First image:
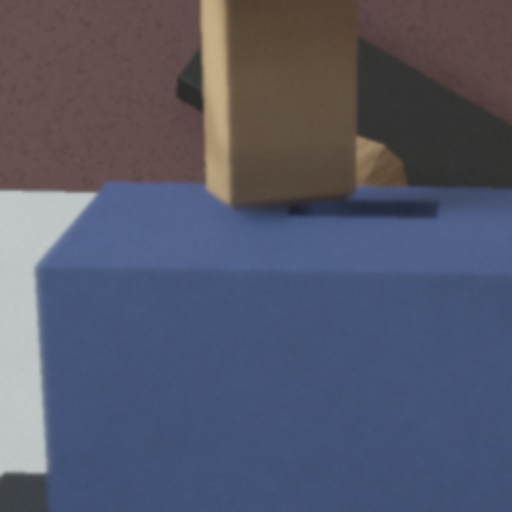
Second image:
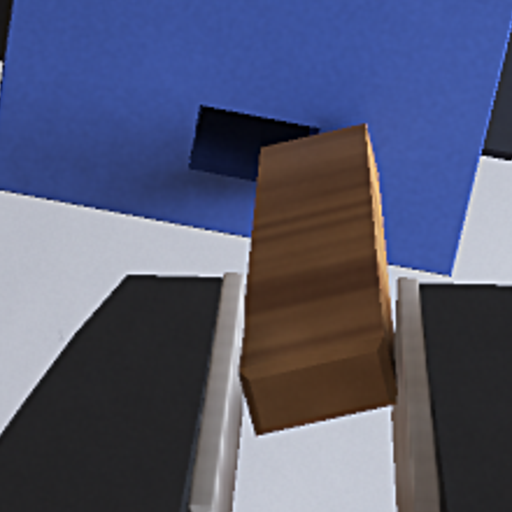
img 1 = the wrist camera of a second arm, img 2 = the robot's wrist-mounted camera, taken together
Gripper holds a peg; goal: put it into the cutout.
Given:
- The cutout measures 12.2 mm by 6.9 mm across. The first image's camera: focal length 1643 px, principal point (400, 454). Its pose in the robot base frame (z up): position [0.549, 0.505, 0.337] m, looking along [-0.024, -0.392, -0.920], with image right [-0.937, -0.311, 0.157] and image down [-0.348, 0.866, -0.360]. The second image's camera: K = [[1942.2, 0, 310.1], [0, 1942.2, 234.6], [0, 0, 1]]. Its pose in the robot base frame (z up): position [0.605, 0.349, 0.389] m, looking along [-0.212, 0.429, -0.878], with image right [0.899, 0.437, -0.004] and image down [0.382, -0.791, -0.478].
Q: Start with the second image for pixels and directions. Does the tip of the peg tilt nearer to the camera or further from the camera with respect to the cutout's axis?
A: Further

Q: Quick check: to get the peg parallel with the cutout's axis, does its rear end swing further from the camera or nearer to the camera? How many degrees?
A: Further, 2.3 deg

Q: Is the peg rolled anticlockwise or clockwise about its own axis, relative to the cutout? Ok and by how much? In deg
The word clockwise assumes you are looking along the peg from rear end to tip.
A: Anticlockwise, 25.2 deg

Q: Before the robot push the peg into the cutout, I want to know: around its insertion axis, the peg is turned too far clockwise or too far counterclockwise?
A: Too far counterclockwise

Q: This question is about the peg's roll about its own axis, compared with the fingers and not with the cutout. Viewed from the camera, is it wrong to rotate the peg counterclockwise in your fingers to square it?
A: Yes

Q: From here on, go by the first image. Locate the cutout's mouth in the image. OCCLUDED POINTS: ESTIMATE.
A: (364, 208)

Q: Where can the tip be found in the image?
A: (281, 199)

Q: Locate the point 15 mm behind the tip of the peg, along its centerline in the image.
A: (279, 8)

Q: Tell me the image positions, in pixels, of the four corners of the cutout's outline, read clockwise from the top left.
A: (291, 199), (438, 201), (441, 218), (286, 216)

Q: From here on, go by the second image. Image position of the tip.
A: (319, 158)

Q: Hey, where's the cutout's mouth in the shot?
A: (253, 148)

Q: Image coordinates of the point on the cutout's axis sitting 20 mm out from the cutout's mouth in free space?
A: (244, 215)

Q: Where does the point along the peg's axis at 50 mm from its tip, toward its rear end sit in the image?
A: (319, 338)

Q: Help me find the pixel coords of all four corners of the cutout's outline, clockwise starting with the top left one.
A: (199, 104), (319, 128), (306, 191), (187, 168)

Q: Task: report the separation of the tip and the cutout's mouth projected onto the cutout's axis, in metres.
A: 0.0007 m

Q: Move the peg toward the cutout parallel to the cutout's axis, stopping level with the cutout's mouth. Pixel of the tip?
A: (319, 156)

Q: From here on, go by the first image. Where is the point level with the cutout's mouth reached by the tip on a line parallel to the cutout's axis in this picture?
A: (281, 208)
